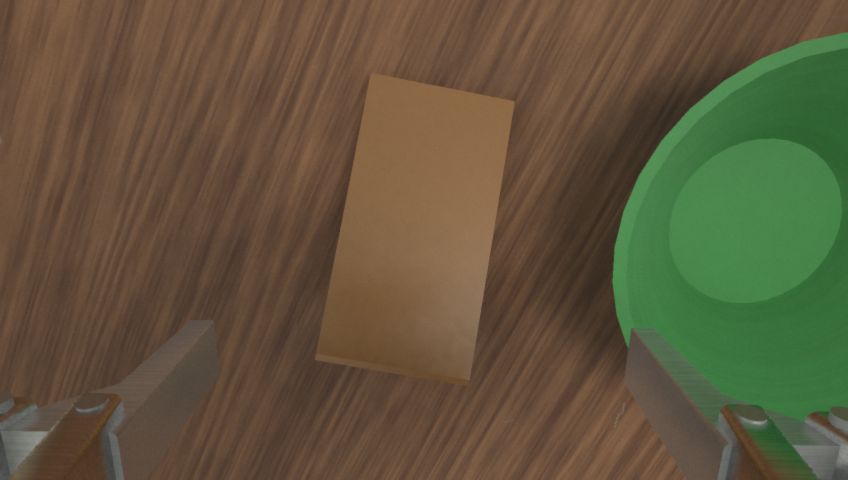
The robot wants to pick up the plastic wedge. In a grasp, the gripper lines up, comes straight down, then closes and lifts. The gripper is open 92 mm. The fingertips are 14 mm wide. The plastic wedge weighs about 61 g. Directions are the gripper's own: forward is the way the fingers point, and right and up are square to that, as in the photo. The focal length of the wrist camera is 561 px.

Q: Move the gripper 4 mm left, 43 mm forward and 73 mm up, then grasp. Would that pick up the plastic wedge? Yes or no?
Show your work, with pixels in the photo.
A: Open fingertips: (234, 18) and (587, 24)
Their height above the table: 20 mm
Way in: clear.
Between the pads: nothing. They close 45 mm to the side of it.
Answer: No
